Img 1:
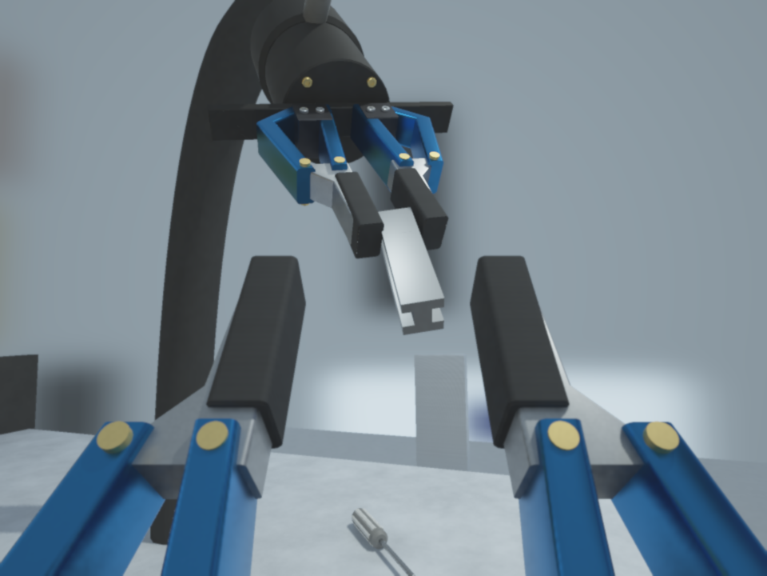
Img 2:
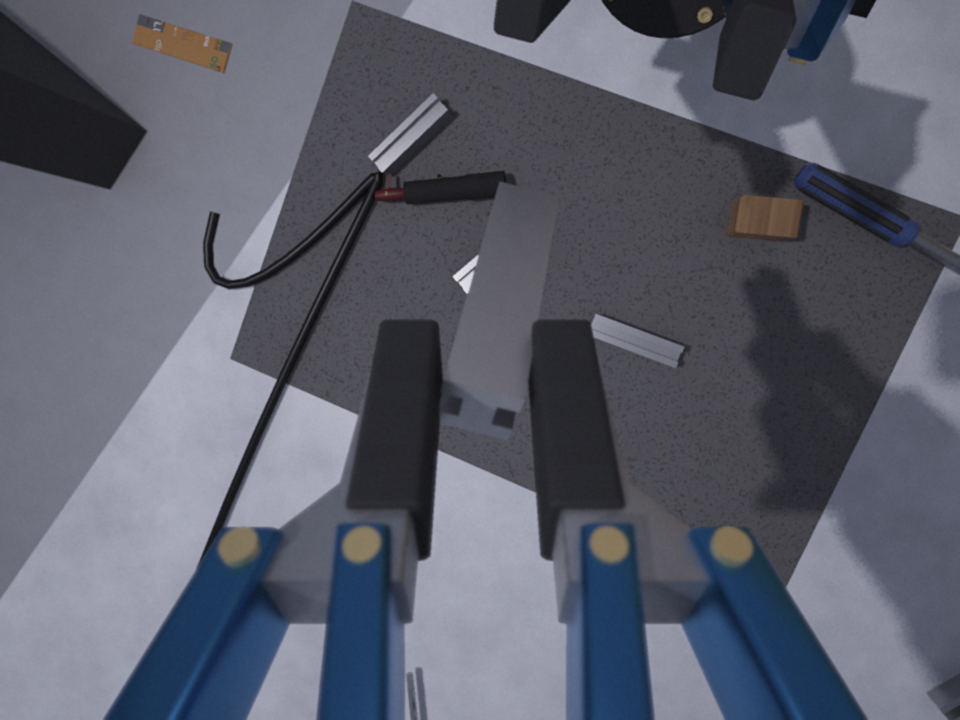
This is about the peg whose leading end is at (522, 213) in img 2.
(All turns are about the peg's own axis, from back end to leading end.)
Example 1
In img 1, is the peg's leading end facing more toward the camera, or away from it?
toward
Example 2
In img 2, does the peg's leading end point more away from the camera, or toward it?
away
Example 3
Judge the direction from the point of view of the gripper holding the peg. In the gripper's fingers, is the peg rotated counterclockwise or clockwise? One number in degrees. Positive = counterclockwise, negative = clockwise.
-9.5
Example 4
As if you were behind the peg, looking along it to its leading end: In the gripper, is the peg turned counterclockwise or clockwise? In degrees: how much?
9.5° clockwise
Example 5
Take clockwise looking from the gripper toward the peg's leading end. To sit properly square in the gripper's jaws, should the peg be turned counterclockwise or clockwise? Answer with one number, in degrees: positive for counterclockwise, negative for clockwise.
9.5
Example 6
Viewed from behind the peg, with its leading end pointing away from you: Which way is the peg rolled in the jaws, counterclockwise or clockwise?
clockwise
